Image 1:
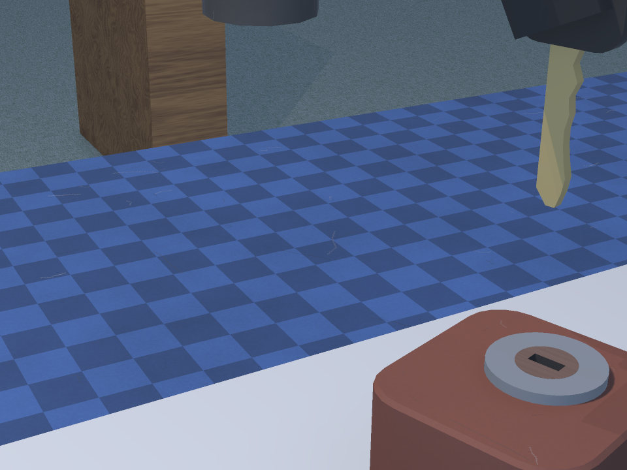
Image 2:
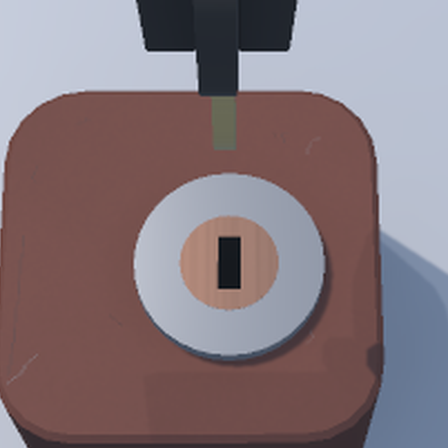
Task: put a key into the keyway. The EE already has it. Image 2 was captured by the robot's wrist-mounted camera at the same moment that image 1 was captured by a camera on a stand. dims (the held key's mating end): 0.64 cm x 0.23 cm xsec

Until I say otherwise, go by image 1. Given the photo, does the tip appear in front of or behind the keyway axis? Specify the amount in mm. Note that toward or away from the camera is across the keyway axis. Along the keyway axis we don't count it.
1 mm behind

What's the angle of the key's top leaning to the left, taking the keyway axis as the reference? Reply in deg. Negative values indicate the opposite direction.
0

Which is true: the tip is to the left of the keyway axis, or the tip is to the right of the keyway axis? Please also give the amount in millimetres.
2 mm left

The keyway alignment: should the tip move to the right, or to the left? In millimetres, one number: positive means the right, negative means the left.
2
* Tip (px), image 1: x=552, y=204
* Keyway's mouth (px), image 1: x=546, y=362
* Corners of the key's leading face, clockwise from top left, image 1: x=545, y=205, x=551, y=201, x=560, y=204, x=554, y=207
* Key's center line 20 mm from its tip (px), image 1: x=564, y=100
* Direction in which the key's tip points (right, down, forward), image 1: [-0.01, 0.91, 0.41]
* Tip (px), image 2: x=225, y=141
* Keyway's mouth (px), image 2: x=229, y=262
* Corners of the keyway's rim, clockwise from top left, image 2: x=217, y=236, x=240, y=236, x=240, y=288, x=217, y=288
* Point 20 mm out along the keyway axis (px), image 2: x=226, y=204
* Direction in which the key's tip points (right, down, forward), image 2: [0.00, 0.39, 0.92]
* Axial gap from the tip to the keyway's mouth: 33 mm
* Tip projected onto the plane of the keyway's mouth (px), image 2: x=228, y=244
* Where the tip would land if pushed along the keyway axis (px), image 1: x=535, y=358

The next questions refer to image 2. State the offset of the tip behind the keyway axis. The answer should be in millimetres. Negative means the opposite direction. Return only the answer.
2

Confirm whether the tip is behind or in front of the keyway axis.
Behind
